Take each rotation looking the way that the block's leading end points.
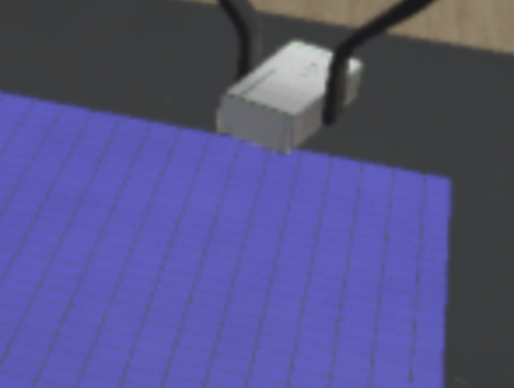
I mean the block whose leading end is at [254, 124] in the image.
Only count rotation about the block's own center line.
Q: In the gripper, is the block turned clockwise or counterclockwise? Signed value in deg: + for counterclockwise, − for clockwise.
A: 4
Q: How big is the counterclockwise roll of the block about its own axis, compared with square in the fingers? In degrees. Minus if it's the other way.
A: 4
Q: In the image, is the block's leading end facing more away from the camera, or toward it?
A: toward
